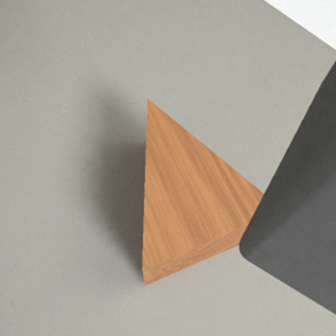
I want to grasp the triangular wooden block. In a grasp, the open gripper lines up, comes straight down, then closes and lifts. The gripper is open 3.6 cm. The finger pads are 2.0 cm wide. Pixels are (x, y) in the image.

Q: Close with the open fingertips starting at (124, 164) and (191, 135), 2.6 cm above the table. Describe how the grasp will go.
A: It's held firmly, and lifts cleanly.
